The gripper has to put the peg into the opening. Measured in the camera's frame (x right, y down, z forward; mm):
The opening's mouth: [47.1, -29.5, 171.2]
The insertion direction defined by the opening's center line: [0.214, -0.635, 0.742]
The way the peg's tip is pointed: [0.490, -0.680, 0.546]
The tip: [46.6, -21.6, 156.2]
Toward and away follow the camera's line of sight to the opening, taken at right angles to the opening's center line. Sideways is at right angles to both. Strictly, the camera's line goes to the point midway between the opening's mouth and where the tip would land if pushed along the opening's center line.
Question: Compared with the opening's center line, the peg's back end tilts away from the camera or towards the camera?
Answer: Away

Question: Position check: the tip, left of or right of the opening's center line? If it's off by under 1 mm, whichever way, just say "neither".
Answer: Right

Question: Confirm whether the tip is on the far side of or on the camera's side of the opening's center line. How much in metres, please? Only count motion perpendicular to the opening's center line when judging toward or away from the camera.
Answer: 0.0032 m to the camera's side

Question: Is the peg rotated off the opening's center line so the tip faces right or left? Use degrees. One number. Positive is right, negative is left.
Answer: 19
